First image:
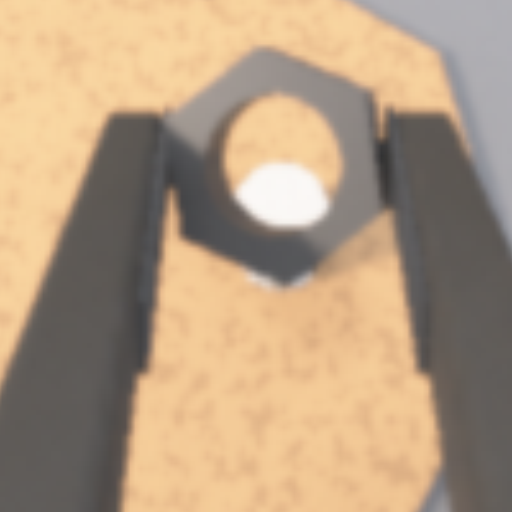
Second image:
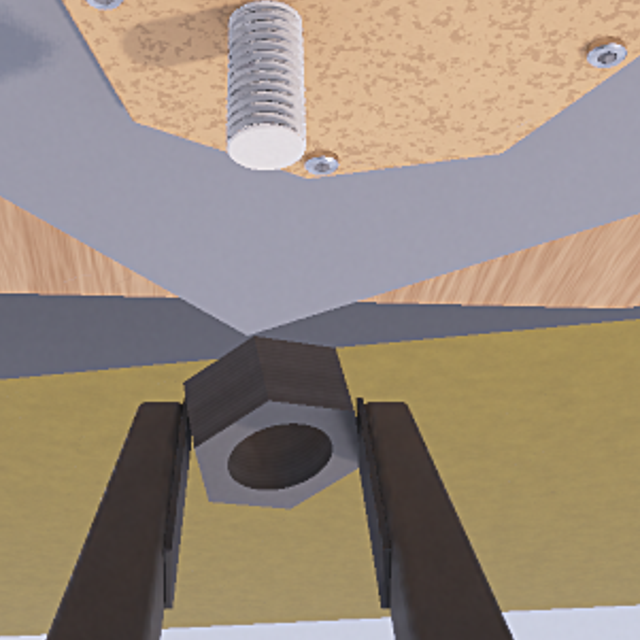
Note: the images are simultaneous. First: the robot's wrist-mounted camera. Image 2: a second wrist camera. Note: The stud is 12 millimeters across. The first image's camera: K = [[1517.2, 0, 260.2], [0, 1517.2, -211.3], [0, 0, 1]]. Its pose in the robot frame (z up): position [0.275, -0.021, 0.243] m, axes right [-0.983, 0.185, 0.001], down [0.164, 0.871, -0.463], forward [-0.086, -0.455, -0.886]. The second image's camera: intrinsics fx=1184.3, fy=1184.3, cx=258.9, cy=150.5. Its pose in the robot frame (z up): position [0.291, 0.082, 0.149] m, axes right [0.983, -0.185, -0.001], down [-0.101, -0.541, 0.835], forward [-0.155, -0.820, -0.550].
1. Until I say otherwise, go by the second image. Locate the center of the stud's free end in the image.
(265, 150)

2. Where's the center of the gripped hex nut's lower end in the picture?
(264, 391)

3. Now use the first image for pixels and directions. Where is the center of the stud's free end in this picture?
(281, 209)

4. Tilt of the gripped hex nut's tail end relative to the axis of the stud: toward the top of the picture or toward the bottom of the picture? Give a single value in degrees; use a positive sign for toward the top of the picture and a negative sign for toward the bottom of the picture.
-17

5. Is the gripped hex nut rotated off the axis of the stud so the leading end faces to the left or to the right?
right

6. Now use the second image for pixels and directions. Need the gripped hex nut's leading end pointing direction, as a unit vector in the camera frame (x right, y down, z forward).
[-0.18, -0.63, 0.76]

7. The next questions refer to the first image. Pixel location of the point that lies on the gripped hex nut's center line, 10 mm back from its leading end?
(271, 165)

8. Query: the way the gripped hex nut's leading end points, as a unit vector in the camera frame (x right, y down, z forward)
[0.18, 0.18, 0.97]

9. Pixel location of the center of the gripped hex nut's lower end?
(288, 159)

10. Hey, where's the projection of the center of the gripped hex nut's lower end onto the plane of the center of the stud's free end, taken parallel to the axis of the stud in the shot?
(283, 237)

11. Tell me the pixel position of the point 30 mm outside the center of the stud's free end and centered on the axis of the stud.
(285, 147)

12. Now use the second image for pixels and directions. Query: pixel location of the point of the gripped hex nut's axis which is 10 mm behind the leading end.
(280, 456)

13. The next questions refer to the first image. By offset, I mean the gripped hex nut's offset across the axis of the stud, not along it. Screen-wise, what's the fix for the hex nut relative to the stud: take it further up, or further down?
Take it further up on the screen.

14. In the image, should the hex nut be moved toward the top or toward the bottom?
Top

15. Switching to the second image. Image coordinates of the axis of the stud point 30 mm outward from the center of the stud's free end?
(266, 339)

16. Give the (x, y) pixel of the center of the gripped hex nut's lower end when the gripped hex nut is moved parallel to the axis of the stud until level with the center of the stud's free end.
(264, 137)

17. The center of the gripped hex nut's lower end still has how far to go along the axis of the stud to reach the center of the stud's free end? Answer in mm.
38.6 mm

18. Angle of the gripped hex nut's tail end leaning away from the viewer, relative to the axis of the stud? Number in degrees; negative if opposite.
-17

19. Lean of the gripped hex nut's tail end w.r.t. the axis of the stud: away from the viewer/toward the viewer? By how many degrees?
toward, 17°
